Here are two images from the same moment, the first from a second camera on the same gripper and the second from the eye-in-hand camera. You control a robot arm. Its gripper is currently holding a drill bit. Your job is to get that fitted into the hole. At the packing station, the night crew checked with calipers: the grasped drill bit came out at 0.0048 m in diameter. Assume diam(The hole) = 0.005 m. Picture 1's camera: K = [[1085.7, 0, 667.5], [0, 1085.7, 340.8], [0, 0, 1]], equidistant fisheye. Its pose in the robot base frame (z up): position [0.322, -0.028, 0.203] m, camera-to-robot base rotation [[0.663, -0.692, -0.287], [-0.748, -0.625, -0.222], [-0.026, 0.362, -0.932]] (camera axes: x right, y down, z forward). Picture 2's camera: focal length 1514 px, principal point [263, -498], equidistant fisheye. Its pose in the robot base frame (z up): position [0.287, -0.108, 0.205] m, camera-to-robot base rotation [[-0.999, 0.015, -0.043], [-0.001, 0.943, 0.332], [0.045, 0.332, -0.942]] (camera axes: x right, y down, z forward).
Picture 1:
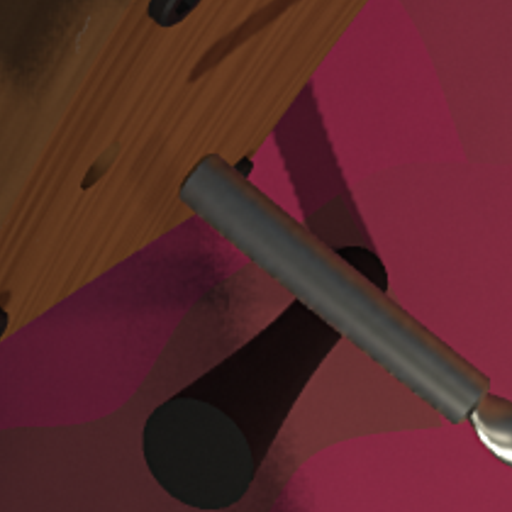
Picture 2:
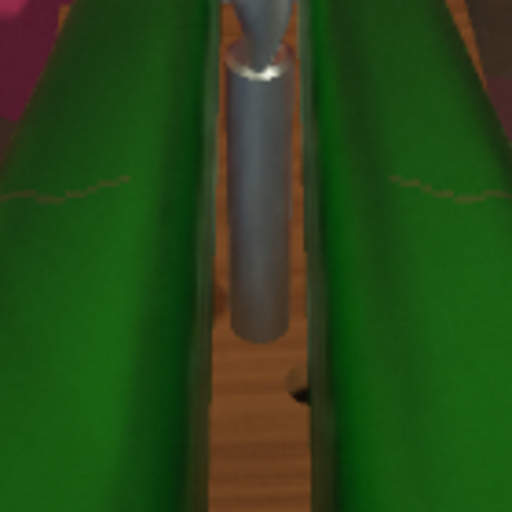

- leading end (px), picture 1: [194, 172]
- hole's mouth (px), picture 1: [101, 165]
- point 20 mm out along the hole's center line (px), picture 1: [280, 318]
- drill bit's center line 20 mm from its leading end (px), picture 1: [380, 327]
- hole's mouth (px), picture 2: [315, 383]
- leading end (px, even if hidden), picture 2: [259, 324]
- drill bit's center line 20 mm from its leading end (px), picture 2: [259, 154]
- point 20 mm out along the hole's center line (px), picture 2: [321, 226]
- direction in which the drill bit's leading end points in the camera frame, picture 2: [0.00, 0.94, 0.33]
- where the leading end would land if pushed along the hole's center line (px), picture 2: [259, 375]
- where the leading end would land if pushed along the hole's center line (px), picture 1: [133, 120]
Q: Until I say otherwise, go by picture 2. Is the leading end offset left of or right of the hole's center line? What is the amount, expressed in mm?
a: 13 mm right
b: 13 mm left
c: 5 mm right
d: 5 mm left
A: d
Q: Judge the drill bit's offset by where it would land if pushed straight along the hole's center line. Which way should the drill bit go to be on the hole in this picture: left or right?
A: right
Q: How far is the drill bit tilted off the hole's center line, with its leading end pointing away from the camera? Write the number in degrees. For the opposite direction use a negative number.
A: 0
